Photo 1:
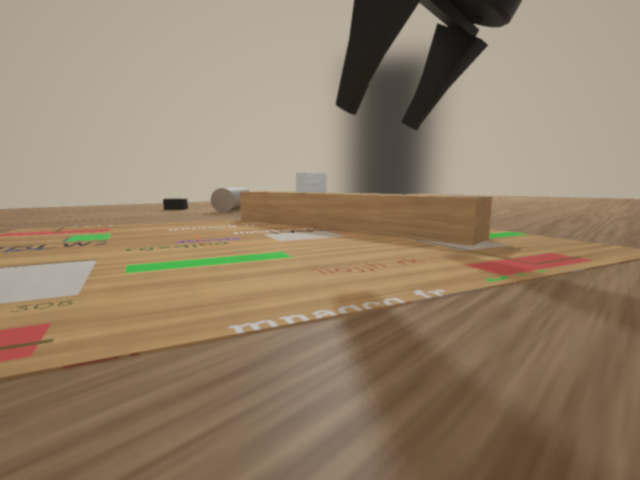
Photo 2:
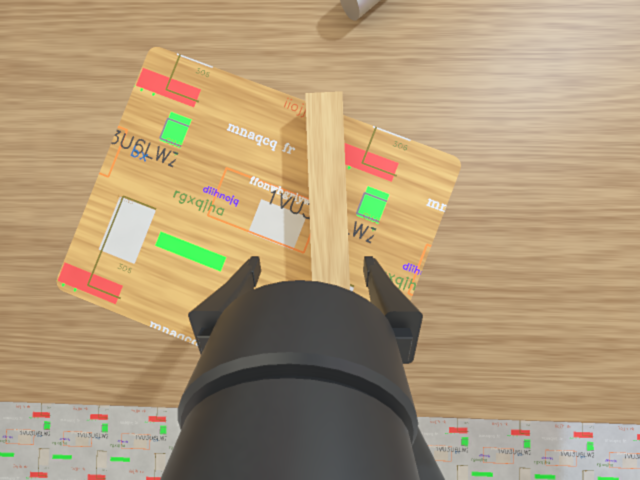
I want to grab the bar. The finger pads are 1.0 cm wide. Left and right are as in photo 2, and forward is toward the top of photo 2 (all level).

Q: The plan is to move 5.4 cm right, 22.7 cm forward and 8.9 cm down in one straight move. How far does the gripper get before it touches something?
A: About 12.7 cm
